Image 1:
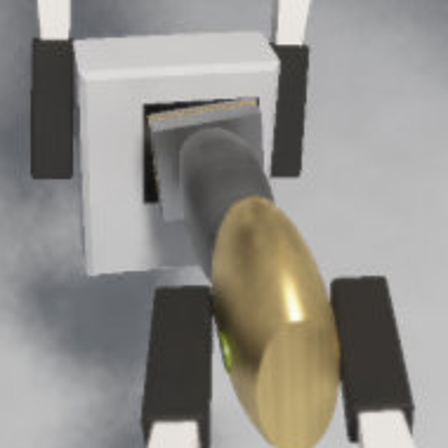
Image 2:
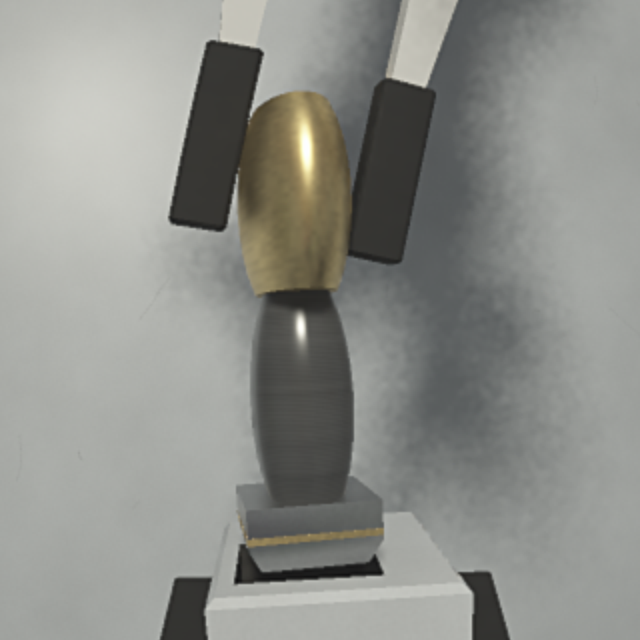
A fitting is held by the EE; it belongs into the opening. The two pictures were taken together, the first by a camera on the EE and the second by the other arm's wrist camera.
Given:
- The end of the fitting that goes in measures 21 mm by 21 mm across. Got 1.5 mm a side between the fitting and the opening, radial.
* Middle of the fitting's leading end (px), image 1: (201, 142)
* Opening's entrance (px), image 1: (199, 151)
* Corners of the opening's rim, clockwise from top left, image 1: (142, 103), (259, 97), (251, 195), (142, 204)
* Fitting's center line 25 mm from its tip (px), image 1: (227, 210)
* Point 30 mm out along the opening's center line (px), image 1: (231, 234)
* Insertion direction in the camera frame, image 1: [-0.25, -0.60, 0.76]
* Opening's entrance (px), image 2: (306, 558)
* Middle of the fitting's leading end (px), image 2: (307, 552)
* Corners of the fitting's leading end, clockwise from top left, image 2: (252, 544), (346, 536), (368, 562), (262, 572)
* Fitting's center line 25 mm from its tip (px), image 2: (300, 402)
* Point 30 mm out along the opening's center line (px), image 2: (297, 382)
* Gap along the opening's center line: 1.9 mm
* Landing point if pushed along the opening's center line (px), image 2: (308, 563)
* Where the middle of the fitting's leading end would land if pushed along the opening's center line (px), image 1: (199, 138)
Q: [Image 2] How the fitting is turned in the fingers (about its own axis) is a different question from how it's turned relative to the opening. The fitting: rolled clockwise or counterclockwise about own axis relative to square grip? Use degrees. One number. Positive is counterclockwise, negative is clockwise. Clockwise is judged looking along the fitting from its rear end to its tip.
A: 0
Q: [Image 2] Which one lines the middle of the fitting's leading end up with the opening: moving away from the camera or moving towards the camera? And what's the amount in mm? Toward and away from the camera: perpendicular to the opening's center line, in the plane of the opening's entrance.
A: 3.2 mm away
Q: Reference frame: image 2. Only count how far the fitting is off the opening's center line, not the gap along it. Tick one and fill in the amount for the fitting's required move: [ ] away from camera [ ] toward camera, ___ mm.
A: Away from camera, 3.2 mm
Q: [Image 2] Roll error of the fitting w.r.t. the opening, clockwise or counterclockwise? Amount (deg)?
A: 7° counterclockwise
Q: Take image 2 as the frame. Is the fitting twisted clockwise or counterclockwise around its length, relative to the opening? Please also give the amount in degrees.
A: 7° counterclockwise
